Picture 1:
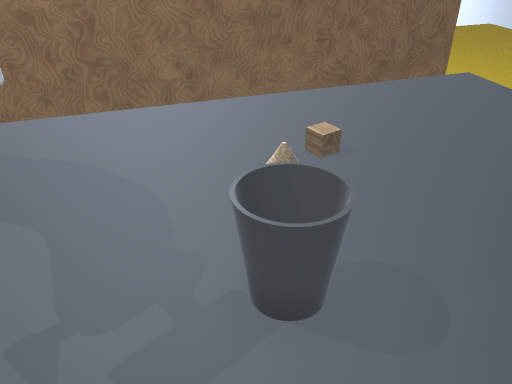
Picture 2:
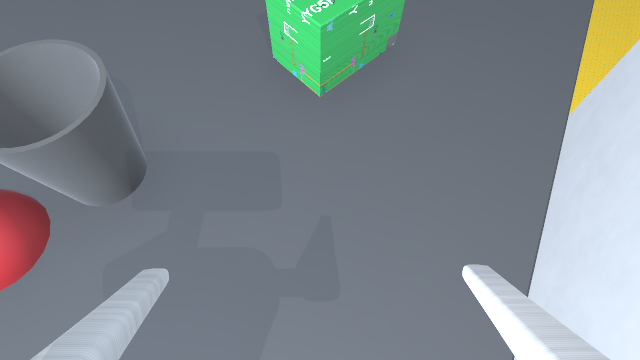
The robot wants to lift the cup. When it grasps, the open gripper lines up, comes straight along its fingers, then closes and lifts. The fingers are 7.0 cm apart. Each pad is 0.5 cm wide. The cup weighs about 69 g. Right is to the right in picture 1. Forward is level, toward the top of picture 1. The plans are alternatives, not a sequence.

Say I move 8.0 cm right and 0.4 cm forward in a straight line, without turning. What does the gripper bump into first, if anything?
Nothing

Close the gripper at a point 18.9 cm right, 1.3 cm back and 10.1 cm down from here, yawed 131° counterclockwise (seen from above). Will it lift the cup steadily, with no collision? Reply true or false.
false

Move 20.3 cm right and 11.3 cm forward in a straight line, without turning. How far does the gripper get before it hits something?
All the way

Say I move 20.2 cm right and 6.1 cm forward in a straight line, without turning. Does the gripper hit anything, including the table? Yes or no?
No
